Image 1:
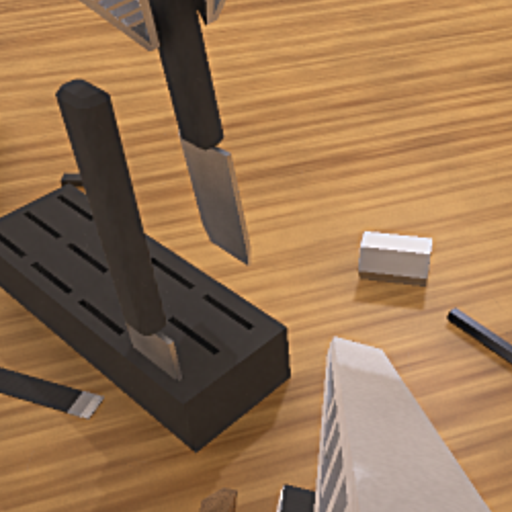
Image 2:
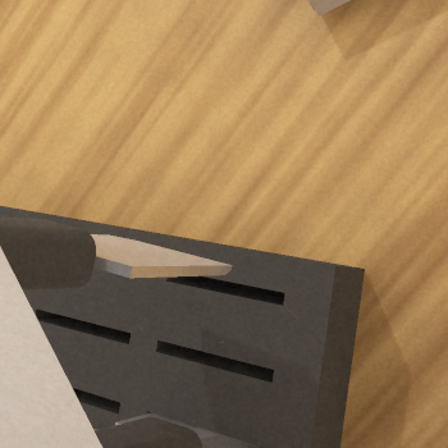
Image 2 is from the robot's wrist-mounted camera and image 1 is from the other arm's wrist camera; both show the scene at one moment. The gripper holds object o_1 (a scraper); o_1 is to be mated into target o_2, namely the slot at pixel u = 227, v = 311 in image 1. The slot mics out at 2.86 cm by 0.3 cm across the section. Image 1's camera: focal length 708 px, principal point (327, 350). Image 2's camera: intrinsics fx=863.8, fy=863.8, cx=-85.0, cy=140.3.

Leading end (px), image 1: (230, 253)
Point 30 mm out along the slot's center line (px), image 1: (218, 253)
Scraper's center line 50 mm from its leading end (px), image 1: (201, 134)
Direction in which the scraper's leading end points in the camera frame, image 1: [0.09, 0.69, 0.72]
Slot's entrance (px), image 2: (223, 286)
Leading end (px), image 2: (180, 254)
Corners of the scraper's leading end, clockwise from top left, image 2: (134, 240), (232, 265), (231, 270), (133, 244)
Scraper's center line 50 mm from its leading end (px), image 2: (55, 252)
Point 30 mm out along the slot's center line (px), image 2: (175, 286)
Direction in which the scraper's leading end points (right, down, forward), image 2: [0.68, 0.10, 0.73]
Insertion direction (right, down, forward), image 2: [0.62, 0.14, 0.77]
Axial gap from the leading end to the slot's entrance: 2.51 cm
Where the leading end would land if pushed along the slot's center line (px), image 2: (220, 257)
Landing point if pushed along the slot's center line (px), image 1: (236, 301)

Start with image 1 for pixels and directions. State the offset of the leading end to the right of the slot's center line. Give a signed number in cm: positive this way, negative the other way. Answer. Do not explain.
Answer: 0.44

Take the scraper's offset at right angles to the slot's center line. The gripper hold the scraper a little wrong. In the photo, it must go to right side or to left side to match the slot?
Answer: Left side

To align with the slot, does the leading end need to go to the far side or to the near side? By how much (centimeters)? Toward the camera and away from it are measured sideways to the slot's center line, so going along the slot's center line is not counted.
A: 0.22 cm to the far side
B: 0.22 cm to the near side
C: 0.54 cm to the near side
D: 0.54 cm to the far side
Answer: C

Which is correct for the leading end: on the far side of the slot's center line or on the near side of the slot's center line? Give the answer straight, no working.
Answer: Far side

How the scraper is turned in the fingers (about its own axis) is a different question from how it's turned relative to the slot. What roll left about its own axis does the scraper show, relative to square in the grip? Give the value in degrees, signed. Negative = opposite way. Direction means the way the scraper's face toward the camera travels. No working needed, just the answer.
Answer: -21

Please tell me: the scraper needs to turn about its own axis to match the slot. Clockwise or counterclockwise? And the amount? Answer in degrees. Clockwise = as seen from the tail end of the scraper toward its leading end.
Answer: Counterclockwise, 4 deg

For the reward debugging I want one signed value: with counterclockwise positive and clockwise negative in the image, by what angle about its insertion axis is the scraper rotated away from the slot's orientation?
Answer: -4°

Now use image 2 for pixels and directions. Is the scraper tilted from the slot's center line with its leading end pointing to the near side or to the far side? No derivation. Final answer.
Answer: Near side
